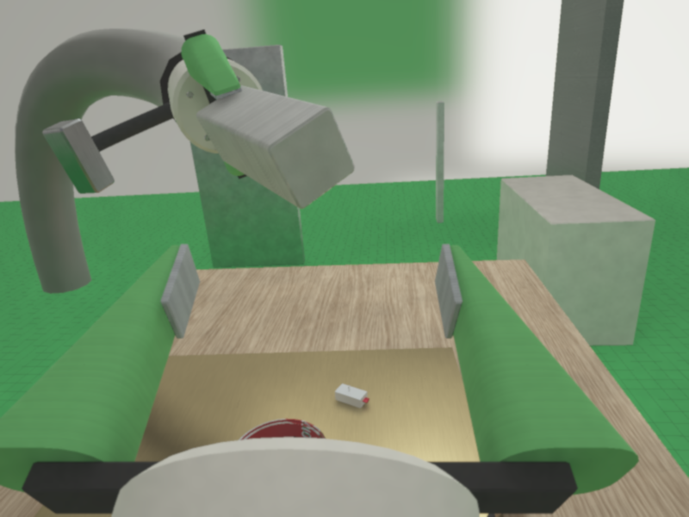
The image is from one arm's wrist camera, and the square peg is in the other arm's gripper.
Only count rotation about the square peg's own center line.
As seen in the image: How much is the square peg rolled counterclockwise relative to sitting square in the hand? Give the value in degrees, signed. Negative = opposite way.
11
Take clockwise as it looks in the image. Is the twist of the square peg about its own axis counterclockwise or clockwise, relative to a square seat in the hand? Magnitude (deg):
counterclockwise, 11°
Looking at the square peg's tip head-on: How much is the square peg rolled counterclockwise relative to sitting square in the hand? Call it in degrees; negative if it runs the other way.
11
